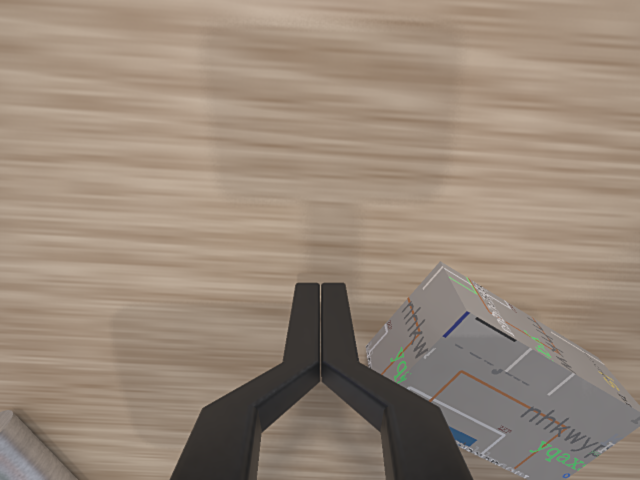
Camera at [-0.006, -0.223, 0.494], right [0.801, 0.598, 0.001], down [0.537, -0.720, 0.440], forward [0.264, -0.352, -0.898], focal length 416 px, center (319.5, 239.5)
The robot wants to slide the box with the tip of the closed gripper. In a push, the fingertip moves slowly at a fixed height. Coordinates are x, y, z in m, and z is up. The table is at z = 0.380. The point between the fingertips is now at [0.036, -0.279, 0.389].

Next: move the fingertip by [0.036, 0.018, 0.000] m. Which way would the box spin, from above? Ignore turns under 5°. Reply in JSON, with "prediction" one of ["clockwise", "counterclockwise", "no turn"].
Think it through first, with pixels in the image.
The push goes from [320, 294] to [451, 313].
In the image, it goes mostly right.
The center of mass is at [497, 379]. Projected to the push's height, it's at [492, 370].
The push's line passes above the center of mass.
Pushing right, above the center of mass, turns it clockwise.
Answer: {"prediction": "clockwise"}
